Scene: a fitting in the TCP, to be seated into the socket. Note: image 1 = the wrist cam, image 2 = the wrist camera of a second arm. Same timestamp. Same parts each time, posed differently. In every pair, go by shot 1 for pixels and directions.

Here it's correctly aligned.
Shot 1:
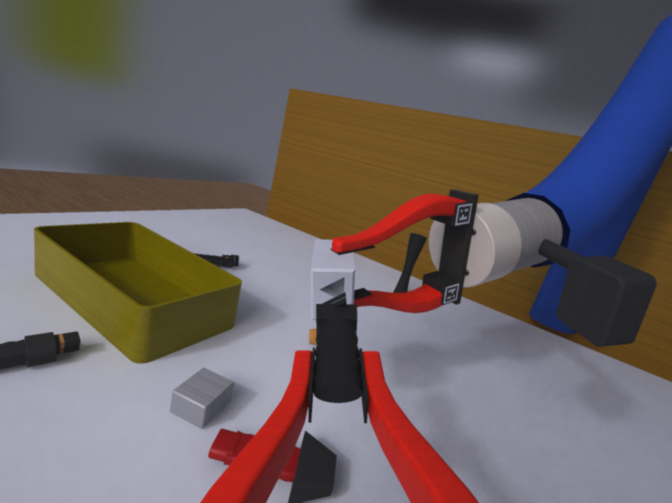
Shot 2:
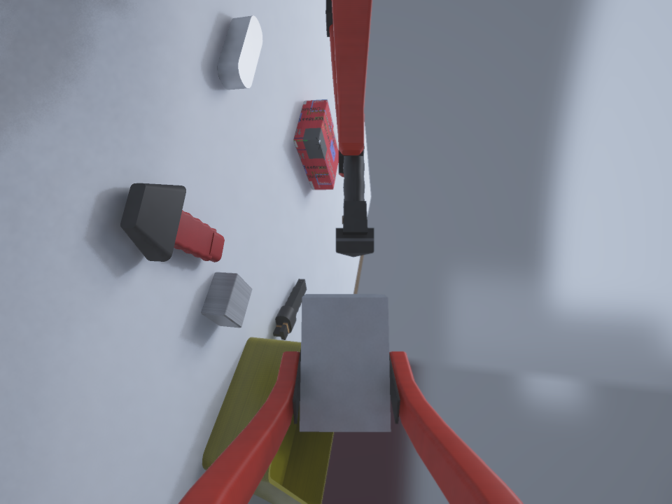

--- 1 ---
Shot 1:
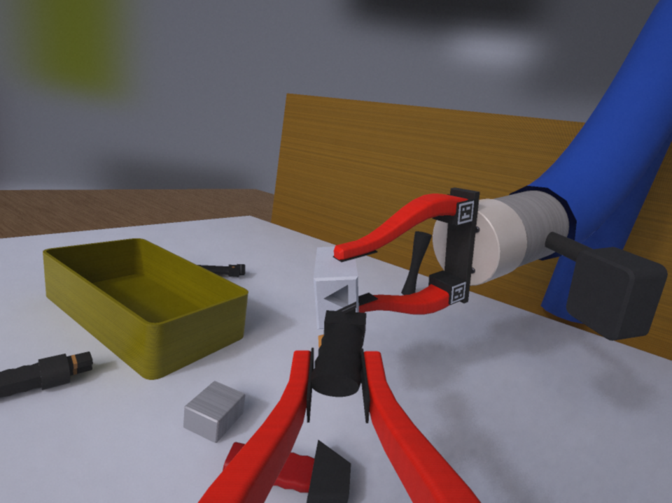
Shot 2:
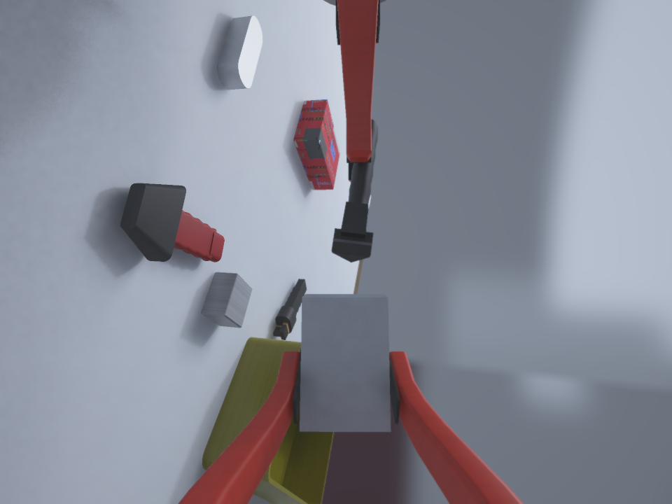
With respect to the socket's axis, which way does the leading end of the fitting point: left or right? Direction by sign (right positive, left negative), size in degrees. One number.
+6
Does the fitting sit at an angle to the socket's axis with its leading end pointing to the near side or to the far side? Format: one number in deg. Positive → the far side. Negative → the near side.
+8
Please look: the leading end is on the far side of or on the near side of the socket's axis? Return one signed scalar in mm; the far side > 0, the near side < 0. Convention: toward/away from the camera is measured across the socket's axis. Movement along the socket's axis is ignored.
+1.7
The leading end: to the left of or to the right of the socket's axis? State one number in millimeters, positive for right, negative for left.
+3.3
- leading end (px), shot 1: (347,314)
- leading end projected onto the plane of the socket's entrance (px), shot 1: (345,300)

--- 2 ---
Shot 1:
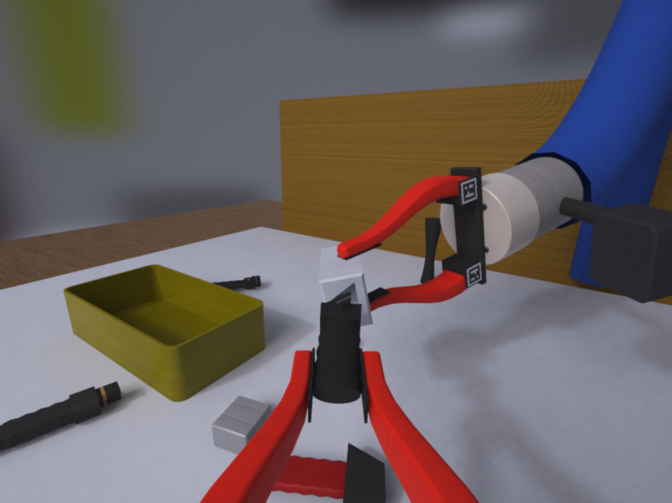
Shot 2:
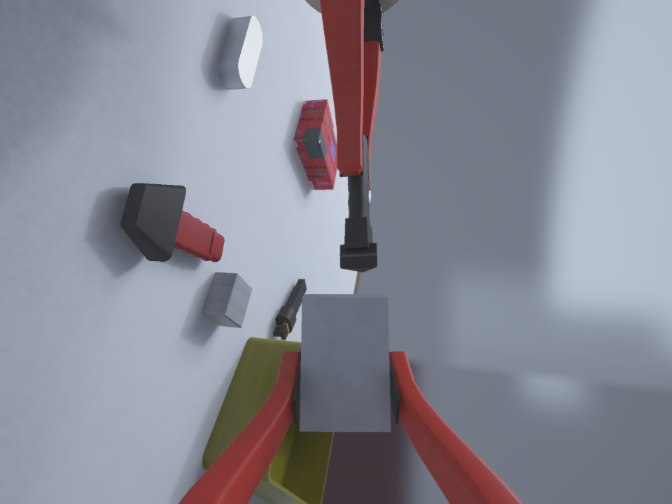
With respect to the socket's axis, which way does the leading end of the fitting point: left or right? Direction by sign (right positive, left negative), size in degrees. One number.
+3
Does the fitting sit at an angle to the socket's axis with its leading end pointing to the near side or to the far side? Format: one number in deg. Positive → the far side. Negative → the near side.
-1
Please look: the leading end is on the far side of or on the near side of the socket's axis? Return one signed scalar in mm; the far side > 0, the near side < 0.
-2.2
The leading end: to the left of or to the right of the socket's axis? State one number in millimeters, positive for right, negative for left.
-4.1
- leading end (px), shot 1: (341,303)
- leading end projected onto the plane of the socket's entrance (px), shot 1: (341,293)
